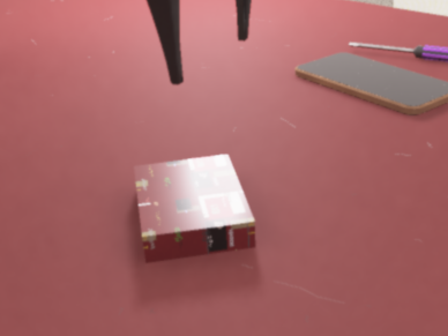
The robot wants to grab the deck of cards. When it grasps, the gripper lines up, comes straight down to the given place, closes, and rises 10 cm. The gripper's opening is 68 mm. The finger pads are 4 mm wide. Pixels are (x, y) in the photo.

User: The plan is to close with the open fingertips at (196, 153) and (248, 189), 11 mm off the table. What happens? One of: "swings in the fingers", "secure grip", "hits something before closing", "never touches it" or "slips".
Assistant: slips
